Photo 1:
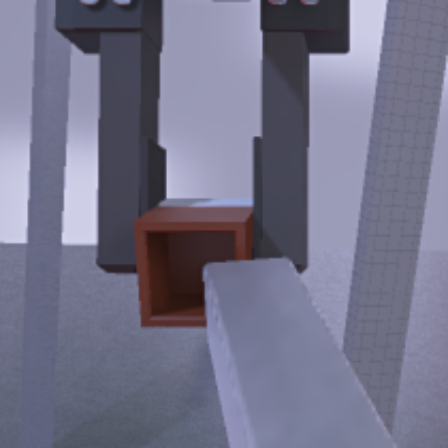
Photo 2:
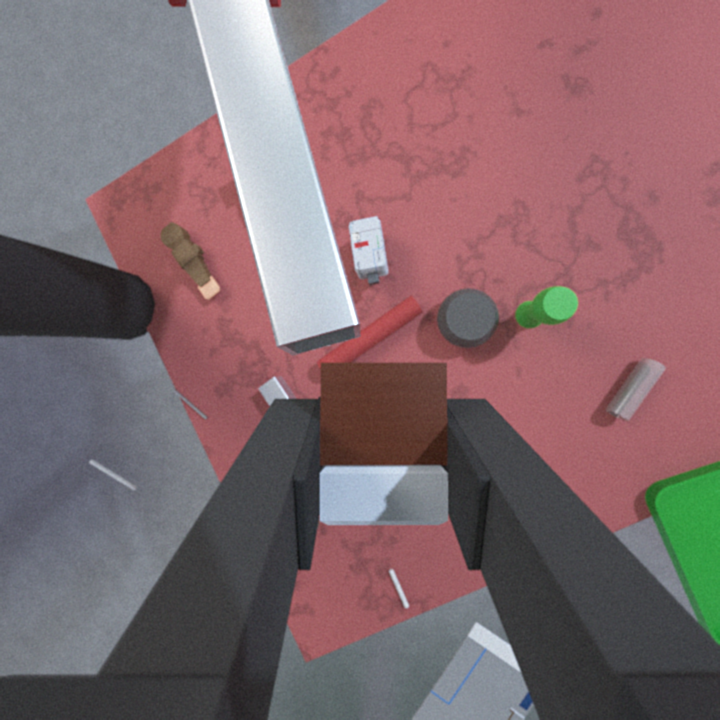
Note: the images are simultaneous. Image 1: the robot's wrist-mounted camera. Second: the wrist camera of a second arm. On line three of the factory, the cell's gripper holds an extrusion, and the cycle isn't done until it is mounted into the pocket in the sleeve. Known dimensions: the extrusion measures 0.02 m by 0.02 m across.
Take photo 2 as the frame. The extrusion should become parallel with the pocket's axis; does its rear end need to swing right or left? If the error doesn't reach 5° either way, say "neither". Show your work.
Tip at x=323, y=341
50 mm back along its center line: x=275, y=164
If it were straight, that would be at x=323, y=150
The difference has a component of 50.2 px left
At about 3.78 px/mm, that's 50.2 / 3.78 = 13.3 mm
Its rear end leans asin(13.3 / 50) = 15° that way, so its tip points right
=> right

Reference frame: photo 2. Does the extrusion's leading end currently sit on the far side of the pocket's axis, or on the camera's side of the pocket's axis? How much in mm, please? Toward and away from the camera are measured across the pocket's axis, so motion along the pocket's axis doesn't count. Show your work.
Photo 2: tip at x=323, y=341, pocket at x=379, y=363
Photo 1: tip at x=249, y=301, pocket at x=192, y=275
Let g be the gap along the axis, d the offset away from photo 2's camera, and s the offset to the right in photo 2
s ≈ -14.2 mm
In photo 2 it looks 5.8 mm out along the axis: 1.0 g - 0.02 d = 5.8
In photo 1 it looks -3.5 mm out along the axis: 0.34 g + 0.7 d + 0.63 s = -3.5
Solving: g = 5.9 mm, d = 4.9 mm
=> far side, 4.9 mm

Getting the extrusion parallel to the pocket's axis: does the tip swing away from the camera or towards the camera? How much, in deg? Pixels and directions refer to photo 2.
away, 4°

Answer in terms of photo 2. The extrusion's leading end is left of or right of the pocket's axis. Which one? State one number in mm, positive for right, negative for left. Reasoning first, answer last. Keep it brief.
Tip at x=323, y=341, pocket at x=379, y=363
Gap along the axis ≈ 5.8 mm
Pushed straight in, it lands at x=322, y=363
Its miss has a component of 57.0 px left
Scale that way ≈ 4.01 px/mm
Offset = 57.0 / 4.01 = 14.2 mm
=> -14.2

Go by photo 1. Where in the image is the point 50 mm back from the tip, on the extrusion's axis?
x=285, y=399

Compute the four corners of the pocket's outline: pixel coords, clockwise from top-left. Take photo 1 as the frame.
x=145, y=232, x=234, y=232, x=237, y=317, x=151, y=317

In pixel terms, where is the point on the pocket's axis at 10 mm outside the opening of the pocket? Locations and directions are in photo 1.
x=182, y=287

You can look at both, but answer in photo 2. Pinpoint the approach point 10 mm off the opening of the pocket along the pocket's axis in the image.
x=379, y=322

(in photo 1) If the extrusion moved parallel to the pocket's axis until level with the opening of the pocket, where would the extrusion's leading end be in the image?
x=253, y=294
